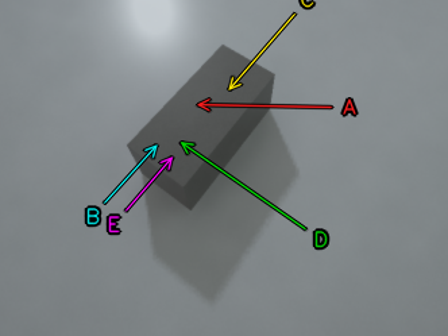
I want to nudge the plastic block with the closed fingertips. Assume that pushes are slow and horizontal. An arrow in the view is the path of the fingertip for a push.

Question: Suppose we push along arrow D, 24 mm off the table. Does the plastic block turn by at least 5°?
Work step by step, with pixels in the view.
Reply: The push goes from [305, 228] to [181, 142].
In the view, it goes mostly left.
The center of mass is at [207, 124]. Projected to the push's height, it's at [205, 113].
The push's line passes below the center of mass.
Pushing left, below the center of mass, turns it clockwise.
Answer: Yes
